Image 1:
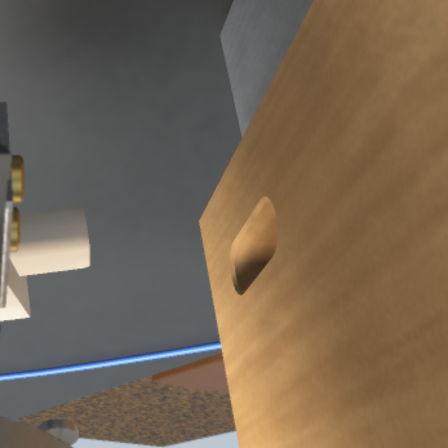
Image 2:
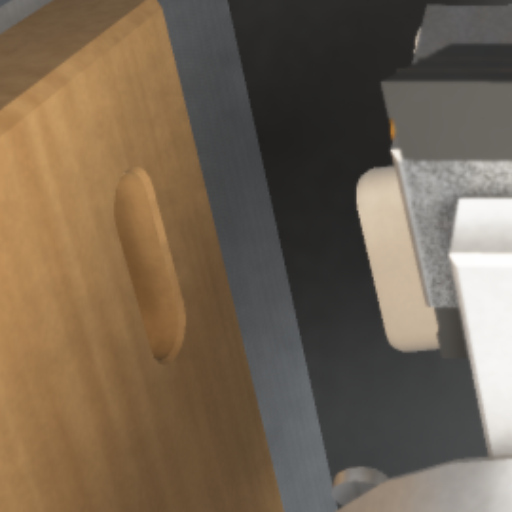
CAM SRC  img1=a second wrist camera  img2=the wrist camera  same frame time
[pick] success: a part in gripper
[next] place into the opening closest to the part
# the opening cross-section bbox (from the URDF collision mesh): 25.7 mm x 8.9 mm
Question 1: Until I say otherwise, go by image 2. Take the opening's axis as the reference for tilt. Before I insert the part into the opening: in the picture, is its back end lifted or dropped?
Lifted
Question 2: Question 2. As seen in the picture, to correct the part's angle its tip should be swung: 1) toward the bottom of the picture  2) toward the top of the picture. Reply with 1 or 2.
2
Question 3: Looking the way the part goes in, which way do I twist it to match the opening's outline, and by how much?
Counterclockwise, 12°
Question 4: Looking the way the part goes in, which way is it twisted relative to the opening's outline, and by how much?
Clockwise, 12°
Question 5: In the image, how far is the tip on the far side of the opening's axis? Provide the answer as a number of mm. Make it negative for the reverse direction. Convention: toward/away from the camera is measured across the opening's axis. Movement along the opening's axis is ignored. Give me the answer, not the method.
2.7
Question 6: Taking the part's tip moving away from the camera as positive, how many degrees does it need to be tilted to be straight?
-6°
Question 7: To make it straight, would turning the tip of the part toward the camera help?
Yes
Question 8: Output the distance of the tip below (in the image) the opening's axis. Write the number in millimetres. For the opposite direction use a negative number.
0.1
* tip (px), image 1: [86, 238]
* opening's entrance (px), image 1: [251, 248]
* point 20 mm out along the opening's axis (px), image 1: [134, 252]
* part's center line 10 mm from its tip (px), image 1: [29, 245]
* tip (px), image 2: [381, 262]
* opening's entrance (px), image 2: [151, 267]
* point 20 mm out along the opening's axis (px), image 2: [310, 263]
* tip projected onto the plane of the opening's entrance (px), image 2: [162, 268]
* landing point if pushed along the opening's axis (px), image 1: [251, 232]
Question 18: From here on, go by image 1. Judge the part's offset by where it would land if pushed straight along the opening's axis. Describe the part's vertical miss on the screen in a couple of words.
Too far up
